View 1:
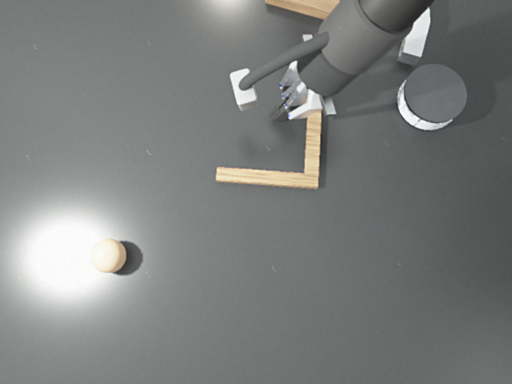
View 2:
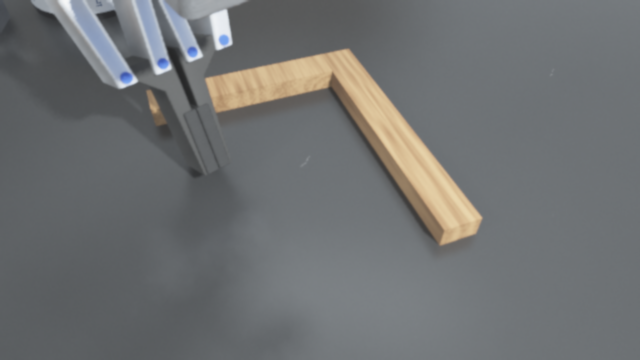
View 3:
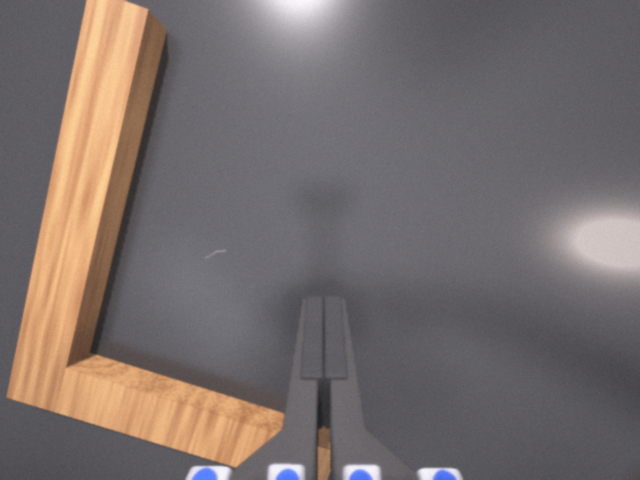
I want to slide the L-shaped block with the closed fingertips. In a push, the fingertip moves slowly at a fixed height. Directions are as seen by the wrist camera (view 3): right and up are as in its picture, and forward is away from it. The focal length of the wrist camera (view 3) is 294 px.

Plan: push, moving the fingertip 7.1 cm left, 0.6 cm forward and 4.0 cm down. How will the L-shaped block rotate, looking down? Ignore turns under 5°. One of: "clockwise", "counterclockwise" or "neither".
clockwise

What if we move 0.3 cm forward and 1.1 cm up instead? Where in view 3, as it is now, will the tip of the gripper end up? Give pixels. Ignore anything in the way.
(323, 290)
